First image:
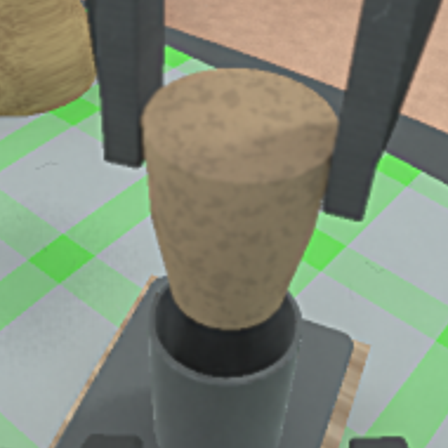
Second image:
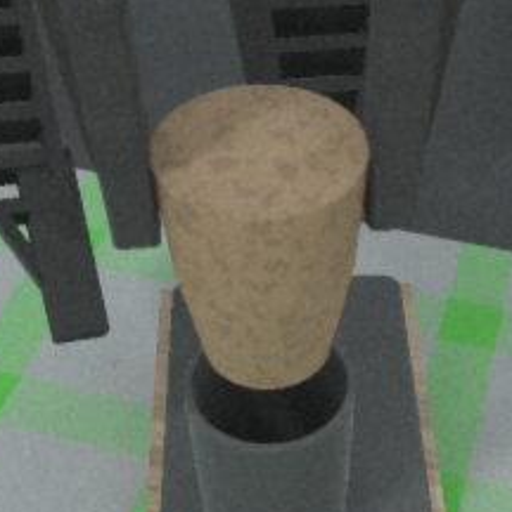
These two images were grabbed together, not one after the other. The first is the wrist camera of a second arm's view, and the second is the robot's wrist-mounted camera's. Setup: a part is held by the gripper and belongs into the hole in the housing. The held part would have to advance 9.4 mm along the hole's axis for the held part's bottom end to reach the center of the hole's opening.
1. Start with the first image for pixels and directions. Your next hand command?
It's lined up and straight, so guide it straight in.
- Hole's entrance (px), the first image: (225,318)
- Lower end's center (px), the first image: (228,283)
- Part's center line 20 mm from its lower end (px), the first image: (235,194)
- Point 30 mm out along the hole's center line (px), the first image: (235,190)
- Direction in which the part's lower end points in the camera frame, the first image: [-0.12, 0.64, 0.76]
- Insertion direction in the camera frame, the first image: [-0.12, 0.64, 0.76]
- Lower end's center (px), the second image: (267,341)
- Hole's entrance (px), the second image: (269,381)
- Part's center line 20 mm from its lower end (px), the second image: (263,237)
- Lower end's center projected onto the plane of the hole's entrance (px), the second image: (269,381)
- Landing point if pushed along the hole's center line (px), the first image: (225,318)
